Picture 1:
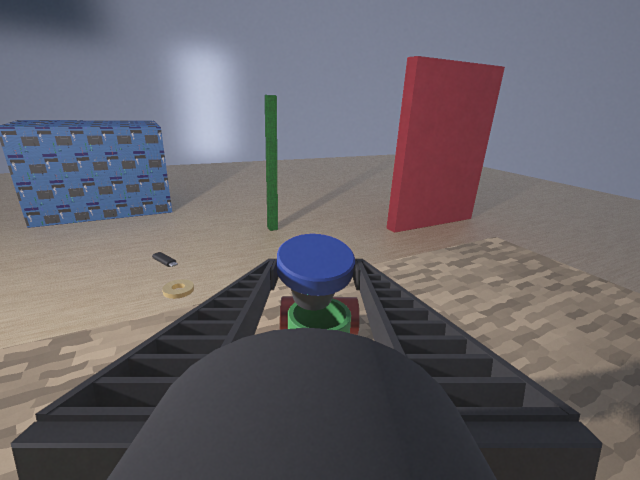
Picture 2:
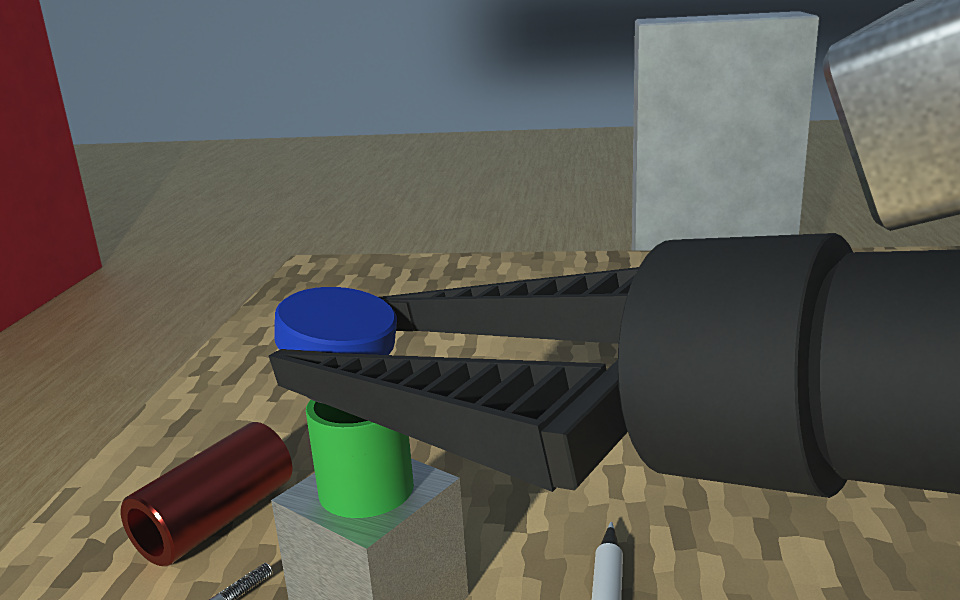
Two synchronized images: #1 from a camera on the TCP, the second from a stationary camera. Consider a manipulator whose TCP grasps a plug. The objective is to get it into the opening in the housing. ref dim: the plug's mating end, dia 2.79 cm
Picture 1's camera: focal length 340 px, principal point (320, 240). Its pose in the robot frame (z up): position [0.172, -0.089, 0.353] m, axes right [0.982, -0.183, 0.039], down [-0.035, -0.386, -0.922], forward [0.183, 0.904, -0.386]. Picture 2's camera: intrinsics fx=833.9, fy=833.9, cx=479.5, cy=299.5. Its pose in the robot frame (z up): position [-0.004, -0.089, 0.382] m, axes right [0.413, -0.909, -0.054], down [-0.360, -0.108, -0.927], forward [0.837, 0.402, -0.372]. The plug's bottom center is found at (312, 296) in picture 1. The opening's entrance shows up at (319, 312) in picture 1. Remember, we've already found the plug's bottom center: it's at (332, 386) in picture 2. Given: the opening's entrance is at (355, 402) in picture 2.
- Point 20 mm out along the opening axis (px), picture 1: (321, 280)
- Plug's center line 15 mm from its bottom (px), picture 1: (314, 275)
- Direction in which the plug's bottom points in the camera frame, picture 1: [-0.08, 0.82, 0.56]
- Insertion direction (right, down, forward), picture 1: [-0.04, 0.92, 0.39]
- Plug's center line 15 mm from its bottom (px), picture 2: (334, 348)
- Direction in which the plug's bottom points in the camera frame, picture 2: [-0.13, 0.89, 0.44]
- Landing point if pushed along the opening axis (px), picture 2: (334, 403)
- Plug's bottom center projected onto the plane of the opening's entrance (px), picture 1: (312, 306)

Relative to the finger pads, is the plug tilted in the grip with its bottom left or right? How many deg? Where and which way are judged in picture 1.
5 deg left

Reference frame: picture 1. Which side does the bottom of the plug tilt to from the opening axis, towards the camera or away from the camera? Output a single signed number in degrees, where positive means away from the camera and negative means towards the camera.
+11

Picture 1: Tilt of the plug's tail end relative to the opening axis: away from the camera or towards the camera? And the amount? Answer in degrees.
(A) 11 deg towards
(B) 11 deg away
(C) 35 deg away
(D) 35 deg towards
A

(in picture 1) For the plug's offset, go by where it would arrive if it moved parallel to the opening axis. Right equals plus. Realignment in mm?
4 mm

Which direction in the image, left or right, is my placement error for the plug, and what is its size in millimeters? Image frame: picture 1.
Left, 4 mm

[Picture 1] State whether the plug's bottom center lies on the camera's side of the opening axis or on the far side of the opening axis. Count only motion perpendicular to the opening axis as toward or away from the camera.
Far side

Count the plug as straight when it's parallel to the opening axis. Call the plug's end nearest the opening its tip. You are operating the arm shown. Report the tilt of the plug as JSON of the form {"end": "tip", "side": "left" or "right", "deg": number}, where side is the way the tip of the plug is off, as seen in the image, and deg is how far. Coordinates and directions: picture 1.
{"end": "tip", "side": "left", "deg": 3}

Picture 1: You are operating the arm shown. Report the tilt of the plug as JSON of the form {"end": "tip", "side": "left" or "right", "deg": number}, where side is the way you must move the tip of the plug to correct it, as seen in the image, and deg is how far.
{"end": "tip", "side": "right", "deg": 3}
